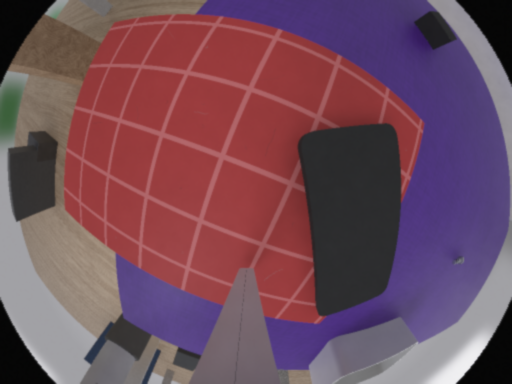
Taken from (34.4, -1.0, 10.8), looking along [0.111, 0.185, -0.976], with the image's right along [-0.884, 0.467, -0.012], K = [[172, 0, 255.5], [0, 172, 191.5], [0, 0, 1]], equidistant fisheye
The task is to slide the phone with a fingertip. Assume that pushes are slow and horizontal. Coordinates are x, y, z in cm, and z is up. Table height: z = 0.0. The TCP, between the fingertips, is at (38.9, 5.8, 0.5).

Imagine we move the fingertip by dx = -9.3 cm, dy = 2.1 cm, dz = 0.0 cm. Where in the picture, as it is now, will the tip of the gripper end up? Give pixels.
(365, 235)

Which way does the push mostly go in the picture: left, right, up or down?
right

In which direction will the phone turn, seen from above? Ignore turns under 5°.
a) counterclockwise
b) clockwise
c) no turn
c
